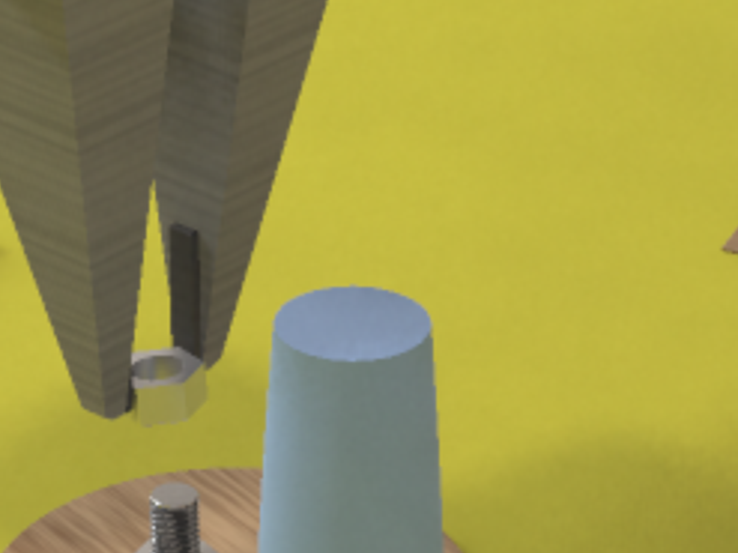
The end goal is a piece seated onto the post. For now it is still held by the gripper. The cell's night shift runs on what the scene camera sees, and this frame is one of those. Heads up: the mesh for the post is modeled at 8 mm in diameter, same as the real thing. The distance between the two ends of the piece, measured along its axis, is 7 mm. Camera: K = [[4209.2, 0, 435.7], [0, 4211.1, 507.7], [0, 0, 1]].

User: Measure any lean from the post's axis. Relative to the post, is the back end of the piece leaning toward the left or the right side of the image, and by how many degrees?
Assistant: Toward the left side, 5 degrees
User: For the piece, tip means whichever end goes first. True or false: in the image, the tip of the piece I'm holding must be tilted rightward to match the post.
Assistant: False
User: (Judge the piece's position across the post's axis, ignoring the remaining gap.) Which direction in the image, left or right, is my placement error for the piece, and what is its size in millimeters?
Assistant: Left, 2 mm
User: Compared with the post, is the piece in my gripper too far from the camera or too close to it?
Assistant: It's too far from the camera.
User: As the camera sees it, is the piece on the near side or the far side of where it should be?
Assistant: the far side
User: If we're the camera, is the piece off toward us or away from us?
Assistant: away from us
